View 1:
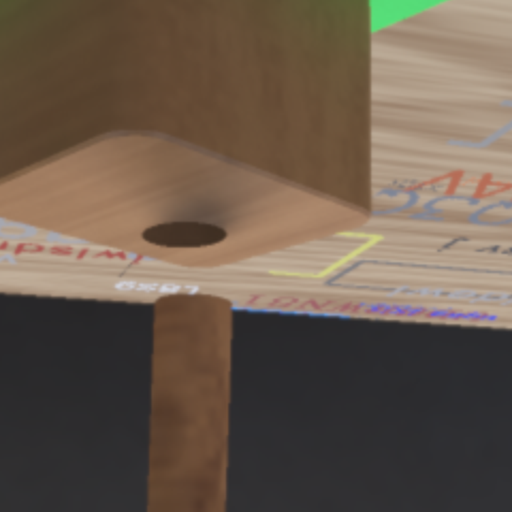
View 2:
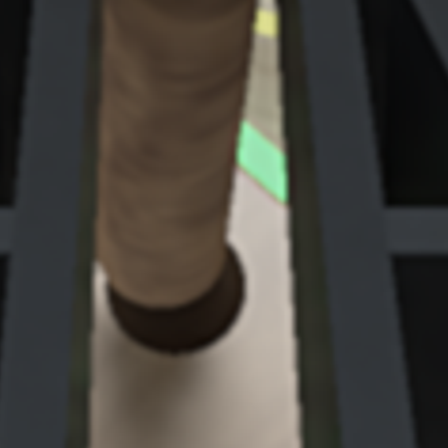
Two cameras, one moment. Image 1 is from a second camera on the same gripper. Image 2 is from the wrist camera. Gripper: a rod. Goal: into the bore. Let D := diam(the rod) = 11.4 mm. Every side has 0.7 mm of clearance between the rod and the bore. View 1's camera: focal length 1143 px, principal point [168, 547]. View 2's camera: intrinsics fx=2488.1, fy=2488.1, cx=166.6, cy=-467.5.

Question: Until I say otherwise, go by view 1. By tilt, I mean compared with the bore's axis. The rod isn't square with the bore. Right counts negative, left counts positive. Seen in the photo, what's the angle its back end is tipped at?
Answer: 2°

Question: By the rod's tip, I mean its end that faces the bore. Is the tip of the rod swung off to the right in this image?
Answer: Yes.

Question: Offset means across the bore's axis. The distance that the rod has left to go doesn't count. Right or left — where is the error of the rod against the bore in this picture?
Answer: Right
